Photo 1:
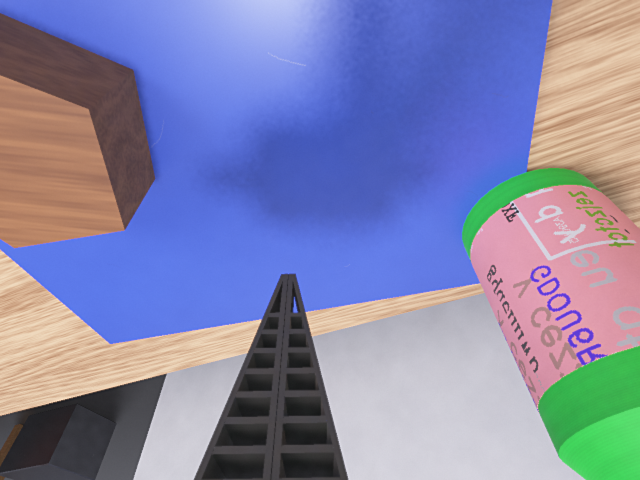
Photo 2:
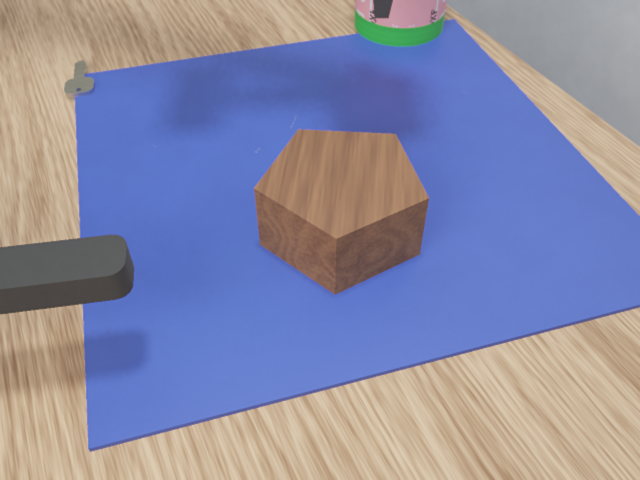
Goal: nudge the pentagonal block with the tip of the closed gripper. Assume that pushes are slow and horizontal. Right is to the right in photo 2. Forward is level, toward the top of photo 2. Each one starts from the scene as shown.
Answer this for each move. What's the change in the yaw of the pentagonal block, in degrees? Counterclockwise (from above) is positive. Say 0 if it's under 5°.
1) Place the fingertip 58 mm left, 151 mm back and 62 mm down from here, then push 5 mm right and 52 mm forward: -34
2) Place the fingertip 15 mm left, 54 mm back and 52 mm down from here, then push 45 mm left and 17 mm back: 17
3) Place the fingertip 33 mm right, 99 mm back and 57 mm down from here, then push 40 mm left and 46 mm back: -37
